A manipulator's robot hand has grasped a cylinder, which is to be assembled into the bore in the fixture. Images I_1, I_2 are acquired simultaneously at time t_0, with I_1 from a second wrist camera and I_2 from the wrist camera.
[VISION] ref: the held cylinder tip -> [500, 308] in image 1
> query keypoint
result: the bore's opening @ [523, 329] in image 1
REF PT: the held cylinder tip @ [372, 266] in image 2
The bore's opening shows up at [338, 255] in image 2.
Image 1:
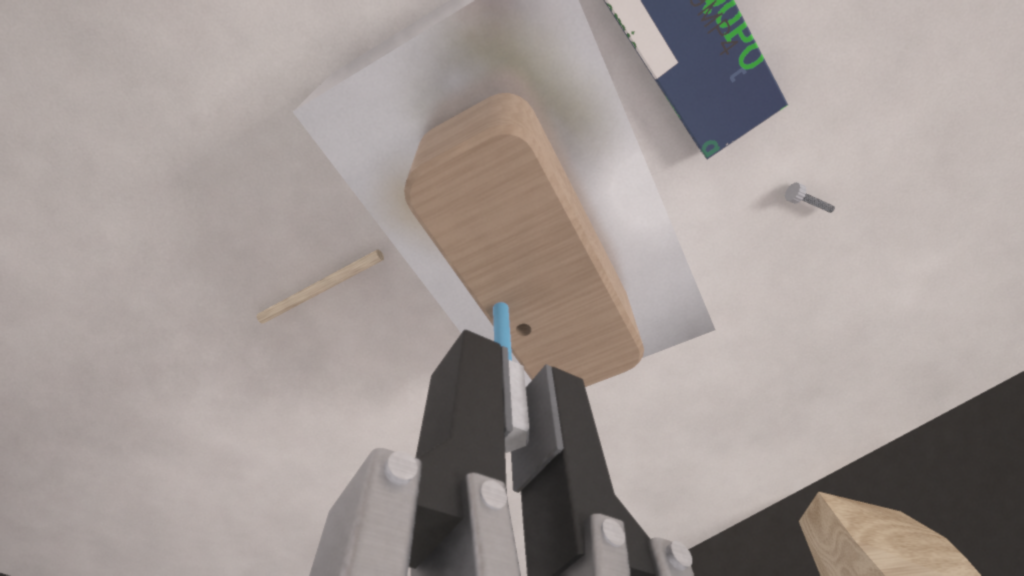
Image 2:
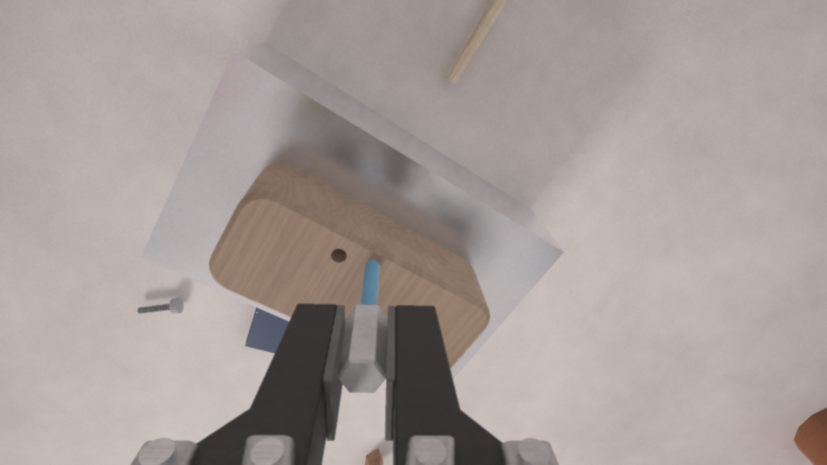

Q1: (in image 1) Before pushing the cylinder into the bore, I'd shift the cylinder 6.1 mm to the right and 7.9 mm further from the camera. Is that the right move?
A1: Yes. It's already straight, so go ahead.
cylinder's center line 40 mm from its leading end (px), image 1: [506, 425]
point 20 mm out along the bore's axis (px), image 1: [526, 381]
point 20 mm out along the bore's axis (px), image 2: [332, 296]
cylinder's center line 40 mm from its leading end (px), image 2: [362, 365]
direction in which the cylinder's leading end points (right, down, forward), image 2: [-0.04, -0.44, 0.89]
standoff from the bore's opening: 0.2 mm
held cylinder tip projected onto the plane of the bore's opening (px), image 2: [372, 265]
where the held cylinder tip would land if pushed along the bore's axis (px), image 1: [500, 307]
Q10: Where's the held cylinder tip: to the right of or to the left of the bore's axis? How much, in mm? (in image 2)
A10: right, 9.6 mm
